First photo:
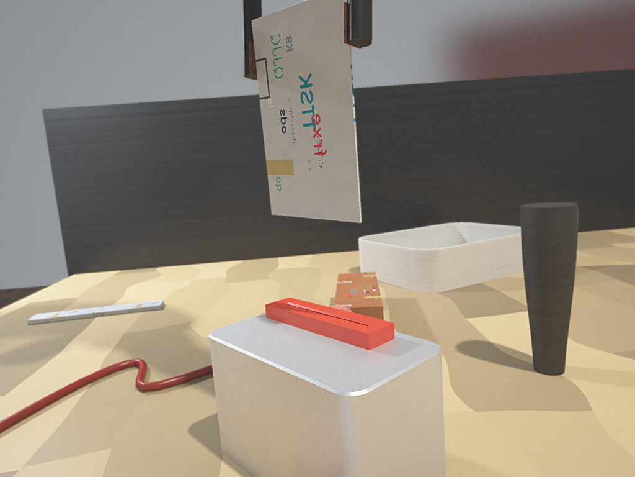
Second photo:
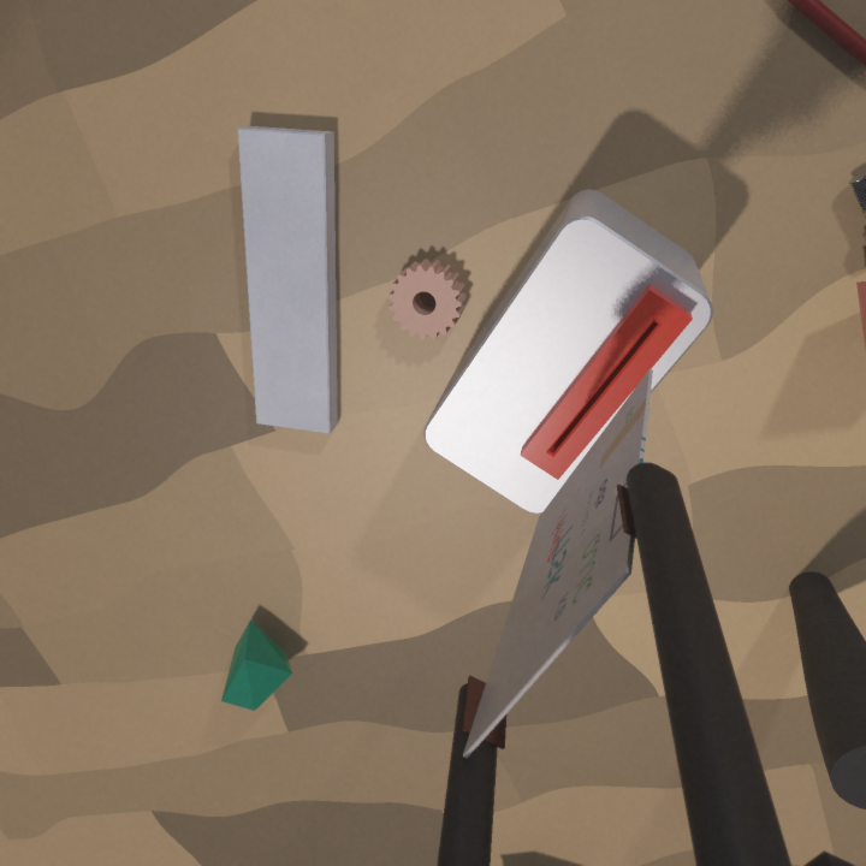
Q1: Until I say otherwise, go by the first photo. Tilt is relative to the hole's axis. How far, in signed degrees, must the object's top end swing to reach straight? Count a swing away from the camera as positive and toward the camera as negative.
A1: +4.4°
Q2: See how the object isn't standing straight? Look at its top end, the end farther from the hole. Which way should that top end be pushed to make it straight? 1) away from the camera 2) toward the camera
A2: 1
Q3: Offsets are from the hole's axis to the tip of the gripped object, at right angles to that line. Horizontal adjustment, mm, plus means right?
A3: 2 mm
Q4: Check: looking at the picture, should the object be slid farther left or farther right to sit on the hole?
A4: Farther right
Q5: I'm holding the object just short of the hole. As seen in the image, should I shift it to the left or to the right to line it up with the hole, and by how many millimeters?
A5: To the right, 2 mm
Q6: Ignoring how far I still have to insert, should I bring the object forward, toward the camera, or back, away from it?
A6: I should bring it back.
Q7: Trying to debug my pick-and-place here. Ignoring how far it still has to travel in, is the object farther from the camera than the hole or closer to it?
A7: Closer
